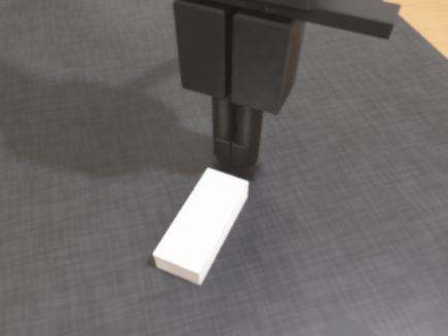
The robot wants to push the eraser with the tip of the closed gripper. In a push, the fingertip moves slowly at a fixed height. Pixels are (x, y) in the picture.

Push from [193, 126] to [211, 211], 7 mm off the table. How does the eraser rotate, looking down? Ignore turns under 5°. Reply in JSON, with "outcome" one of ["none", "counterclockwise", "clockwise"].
{"outcome": "clockwise"}
